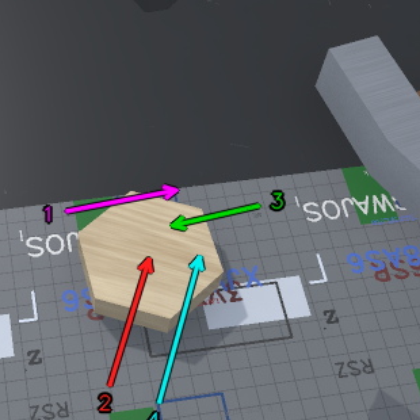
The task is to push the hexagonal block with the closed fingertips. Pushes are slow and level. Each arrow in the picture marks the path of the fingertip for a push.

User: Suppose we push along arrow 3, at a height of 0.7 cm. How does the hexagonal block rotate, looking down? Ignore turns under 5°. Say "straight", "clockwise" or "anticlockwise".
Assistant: anticlockwise
